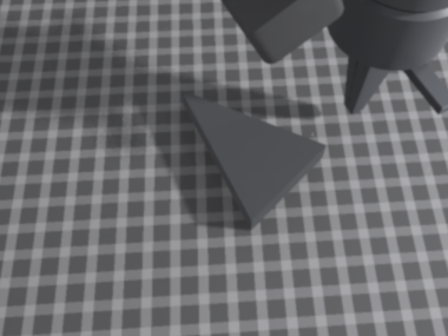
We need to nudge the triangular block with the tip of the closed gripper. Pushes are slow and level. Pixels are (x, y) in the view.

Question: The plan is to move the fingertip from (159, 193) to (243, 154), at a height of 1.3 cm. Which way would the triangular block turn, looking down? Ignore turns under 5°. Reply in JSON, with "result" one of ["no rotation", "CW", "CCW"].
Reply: {"result": "no rotation"}
